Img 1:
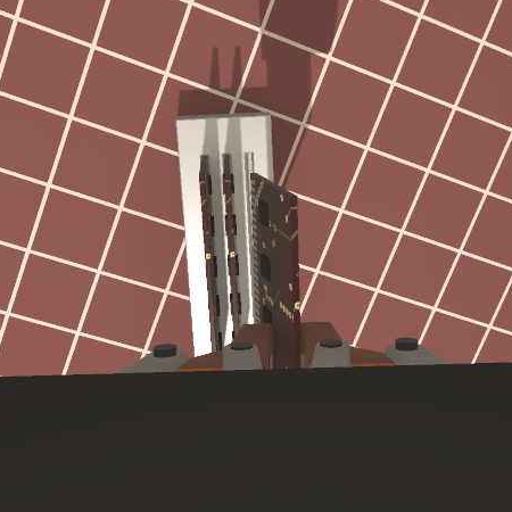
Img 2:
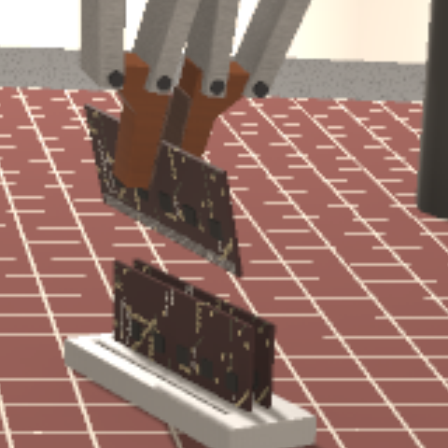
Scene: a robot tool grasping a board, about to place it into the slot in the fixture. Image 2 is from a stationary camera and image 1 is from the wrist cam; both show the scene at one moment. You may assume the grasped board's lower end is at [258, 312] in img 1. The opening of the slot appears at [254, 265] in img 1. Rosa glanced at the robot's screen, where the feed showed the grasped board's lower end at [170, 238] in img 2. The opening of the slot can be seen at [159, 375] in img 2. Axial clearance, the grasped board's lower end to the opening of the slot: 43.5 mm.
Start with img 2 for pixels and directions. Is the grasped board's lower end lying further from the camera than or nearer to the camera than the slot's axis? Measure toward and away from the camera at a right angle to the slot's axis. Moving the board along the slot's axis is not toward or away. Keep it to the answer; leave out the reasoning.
nearer
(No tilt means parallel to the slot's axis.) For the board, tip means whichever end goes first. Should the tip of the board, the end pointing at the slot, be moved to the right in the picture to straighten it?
No
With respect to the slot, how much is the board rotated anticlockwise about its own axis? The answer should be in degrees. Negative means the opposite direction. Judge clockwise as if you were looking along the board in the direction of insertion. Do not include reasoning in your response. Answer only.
-1.2
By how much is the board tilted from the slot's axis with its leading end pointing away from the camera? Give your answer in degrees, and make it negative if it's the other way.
9.4
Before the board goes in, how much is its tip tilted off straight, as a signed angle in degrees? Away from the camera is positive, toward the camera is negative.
+9.4°
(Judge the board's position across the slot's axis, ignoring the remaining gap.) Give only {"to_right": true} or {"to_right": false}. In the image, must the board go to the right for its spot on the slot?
{"to_right": false}
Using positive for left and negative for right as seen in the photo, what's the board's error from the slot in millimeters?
-2 mm
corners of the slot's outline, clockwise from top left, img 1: [245, 157], [252, 157], [262, 364], [257, 365]
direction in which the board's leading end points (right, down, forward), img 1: [-0.37, -0.16, 0.92]
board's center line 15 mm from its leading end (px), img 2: [161, 190]
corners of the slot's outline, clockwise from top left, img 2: [94, 341], [100, 341], [229, 411], [224, 412]
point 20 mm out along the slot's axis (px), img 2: [160, 312]
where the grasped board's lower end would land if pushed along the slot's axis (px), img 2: [167, 378]
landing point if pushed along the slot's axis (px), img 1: [251, 257]
